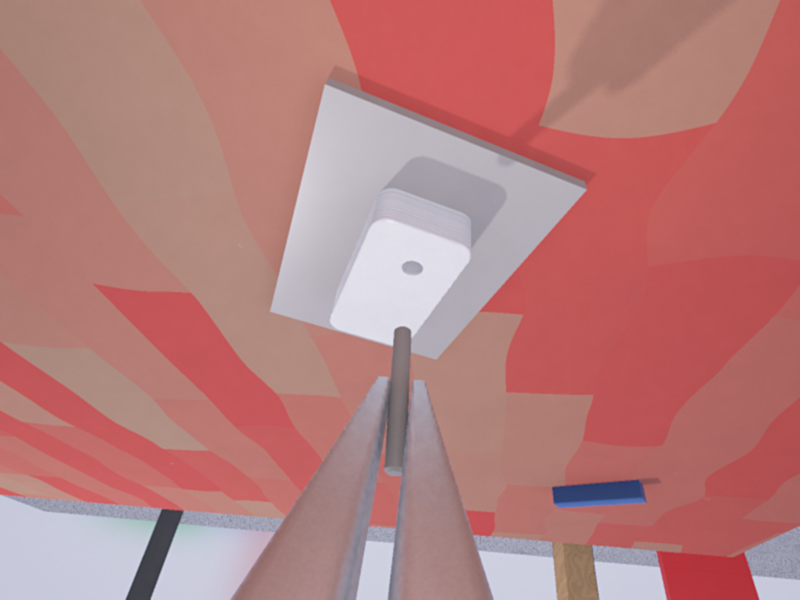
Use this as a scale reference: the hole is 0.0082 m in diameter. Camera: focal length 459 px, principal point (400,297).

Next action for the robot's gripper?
Swing the held peg's rear end 3° left, pivoting on its tip. Then push it straight in.
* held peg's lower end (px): (402,329)
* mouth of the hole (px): (412,268)
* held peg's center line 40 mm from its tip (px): (396,447)
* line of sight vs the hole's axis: 48°
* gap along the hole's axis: 2.7 cm
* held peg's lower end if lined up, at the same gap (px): (405,328)
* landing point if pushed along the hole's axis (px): (410,269)
